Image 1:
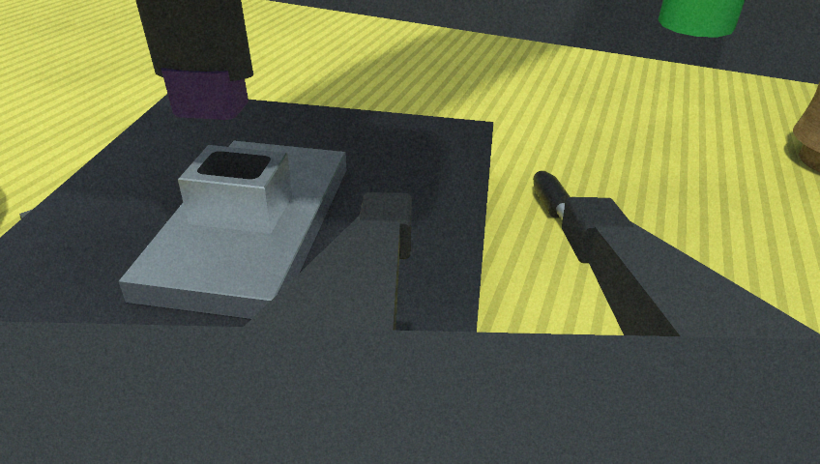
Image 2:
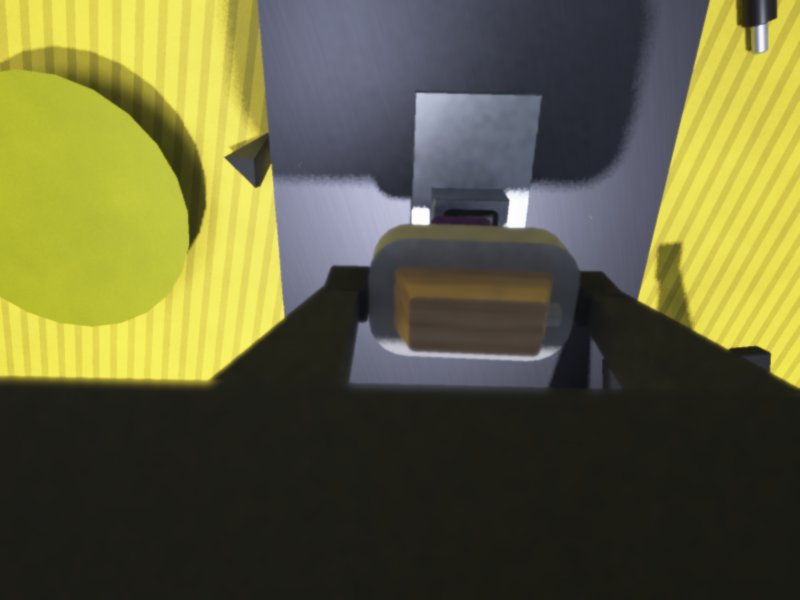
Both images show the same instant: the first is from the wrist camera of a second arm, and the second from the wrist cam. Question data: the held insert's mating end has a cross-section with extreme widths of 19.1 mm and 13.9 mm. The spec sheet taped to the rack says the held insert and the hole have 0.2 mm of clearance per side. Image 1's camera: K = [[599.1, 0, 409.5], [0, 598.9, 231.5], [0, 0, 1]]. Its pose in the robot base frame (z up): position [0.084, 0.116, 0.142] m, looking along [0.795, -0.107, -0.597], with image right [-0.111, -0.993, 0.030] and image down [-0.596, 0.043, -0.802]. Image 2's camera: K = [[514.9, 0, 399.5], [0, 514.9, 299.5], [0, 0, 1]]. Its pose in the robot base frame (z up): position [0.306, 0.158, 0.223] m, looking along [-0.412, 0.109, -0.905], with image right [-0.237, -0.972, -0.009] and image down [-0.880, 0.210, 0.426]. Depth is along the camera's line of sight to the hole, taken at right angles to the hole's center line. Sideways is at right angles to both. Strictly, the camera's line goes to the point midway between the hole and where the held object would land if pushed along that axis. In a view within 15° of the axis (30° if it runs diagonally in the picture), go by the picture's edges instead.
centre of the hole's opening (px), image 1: [234, 164]
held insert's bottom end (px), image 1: [211, 108]
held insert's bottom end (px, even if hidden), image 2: [459, 236]
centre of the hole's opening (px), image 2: [469, 229]
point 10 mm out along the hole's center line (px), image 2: [473, 238]
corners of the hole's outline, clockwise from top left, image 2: [443, 208], [499, 210], [495, 248], [441, 247]
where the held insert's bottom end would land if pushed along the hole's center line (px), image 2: [455, 221]
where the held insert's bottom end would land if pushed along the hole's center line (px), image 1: [220, 158]
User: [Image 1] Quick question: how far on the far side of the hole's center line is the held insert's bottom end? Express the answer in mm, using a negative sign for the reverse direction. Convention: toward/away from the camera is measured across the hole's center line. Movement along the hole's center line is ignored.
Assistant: 5
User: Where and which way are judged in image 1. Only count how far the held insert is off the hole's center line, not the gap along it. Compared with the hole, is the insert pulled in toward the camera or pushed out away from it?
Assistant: Pushed out
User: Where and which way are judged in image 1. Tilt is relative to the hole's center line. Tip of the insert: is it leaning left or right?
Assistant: Right.
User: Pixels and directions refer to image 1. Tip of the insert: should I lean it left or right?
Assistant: Left.
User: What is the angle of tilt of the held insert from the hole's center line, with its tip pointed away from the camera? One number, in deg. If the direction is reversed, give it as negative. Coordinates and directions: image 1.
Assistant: -1
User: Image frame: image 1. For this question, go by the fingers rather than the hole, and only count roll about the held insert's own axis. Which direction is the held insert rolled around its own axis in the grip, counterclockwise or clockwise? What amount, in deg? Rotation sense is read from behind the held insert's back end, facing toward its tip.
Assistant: 0 degrees
